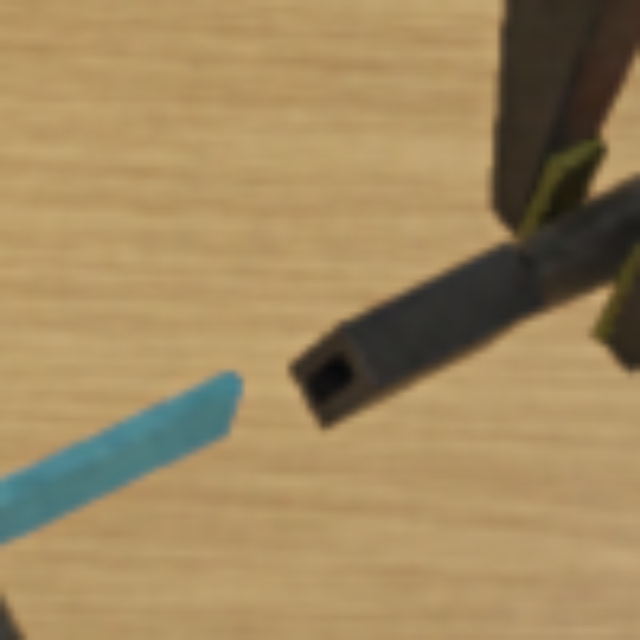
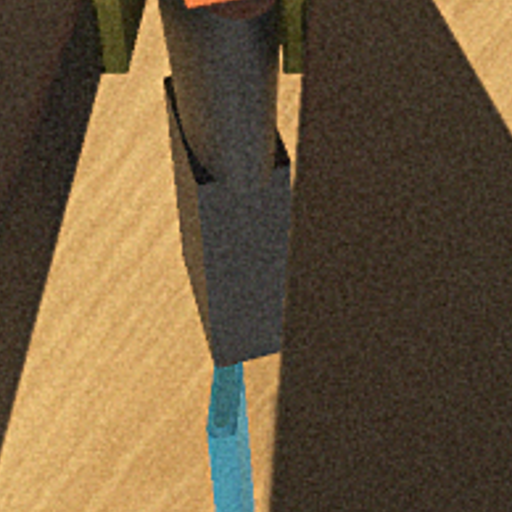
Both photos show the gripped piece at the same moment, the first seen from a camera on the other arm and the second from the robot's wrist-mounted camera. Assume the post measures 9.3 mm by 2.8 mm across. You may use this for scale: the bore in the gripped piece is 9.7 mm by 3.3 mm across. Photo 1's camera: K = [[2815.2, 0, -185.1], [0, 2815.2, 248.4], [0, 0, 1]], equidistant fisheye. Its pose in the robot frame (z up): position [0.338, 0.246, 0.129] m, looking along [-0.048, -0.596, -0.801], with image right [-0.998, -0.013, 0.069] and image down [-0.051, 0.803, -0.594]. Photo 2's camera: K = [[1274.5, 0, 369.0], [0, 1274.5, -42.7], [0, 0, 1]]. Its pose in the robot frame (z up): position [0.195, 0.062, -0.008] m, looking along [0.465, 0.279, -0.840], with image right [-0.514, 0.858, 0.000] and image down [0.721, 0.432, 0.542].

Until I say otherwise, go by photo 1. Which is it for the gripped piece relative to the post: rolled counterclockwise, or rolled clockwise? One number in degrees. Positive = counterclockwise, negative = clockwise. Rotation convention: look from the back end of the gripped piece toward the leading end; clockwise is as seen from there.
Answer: 18.5
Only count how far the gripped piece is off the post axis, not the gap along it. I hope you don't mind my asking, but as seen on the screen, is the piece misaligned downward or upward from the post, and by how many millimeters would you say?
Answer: Downward, 2 mm
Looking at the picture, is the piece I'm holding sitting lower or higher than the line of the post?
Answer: lower
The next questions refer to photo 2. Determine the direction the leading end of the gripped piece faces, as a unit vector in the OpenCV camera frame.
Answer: [0.00, 0.84, 0.54]
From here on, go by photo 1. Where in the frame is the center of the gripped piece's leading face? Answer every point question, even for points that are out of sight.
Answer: (330, 378)
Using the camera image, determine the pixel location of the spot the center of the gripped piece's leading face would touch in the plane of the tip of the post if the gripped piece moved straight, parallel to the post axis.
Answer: (240, 422)
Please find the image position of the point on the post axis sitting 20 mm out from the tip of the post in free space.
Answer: (398, 319)
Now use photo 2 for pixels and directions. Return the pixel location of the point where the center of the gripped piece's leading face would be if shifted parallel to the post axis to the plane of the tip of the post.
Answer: (245, 379)
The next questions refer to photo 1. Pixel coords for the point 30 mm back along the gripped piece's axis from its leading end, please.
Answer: (563, 261)
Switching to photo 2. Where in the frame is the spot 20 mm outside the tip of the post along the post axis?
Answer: (210, 236)
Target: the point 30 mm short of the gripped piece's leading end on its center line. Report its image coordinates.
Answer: (217, 28)
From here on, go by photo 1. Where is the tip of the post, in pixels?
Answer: (232, 400)
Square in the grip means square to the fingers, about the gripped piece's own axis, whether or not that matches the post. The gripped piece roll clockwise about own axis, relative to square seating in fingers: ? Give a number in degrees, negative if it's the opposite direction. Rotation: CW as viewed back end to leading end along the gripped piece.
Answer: -18.5
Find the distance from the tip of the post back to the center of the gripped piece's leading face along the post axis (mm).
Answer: 11 mm
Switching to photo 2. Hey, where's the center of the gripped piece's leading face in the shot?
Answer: (239, 300)
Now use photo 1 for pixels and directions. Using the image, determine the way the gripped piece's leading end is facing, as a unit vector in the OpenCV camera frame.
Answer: [-0.86, 0.37, -0.35]
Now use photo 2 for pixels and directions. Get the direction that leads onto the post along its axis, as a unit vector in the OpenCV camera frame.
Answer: [0.00, 0.84, 0.54]
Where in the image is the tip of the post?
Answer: (224, 391)
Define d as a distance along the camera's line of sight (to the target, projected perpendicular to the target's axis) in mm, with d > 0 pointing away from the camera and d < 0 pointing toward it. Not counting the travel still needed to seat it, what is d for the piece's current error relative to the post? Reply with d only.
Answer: 1
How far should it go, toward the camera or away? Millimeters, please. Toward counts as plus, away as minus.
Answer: +1 mm
